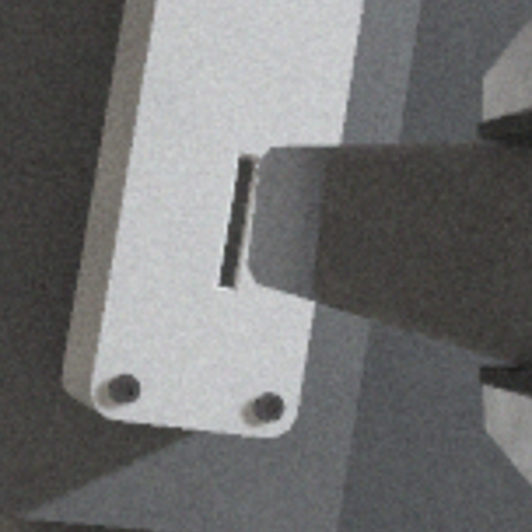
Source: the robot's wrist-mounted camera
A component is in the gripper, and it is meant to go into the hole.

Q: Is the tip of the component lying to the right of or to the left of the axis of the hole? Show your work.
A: Tip at [254, 213], hole at [237, 222]
Gap along the axis ≈ 22.7 mm
Pushed straight in, it lands at [221, 217]
Its miss has a component of 15.4 px to the left
Scale that way ≈ 5.55 px/mm
Offset = 15.4 / 5.55 = 2.8 mm
=> left
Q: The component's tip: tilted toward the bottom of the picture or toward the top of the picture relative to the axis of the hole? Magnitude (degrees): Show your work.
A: Tip at [254, 213]
50 mm back along its center line: [347, 226]
If it were straight, that would be at [350, 204]
The difference has a component of 22.3 px toward the bottom of the picture
At about 7.45 px/mm, that's 22.3 / 7.45 = 3.0 mm
Its back end leans asin(3.0 / 50) = 3° that way, so its tip points toward the top of the picture
=> 3 degrees up
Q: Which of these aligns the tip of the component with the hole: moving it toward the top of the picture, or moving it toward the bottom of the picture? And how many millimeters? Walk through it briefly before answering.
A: Tip at [254, 213], hole at [237, 222]
Gap along the axis ≈ 22.7 mm
Pushed straight in, it lands at [221, 217]
Its miss has a component of 4.9 px toward the top of the picture
Scale that way ≈ 5.6 px/mm
Offset = 4.9 / 5.6 = 0.9 mm
=> 0.9 mm down
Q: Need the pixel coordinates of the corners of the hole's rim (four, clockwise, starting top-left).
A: [240, 155], [255, 158], [234, 289], [218, 286]
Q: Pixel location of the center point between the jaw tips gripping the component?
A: [518, 253]
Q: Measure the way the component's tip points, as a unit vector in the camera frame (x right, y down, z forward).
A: [-0.42, -0.07, 0.91]
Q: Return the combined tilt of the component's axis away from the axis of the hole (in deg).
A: 3
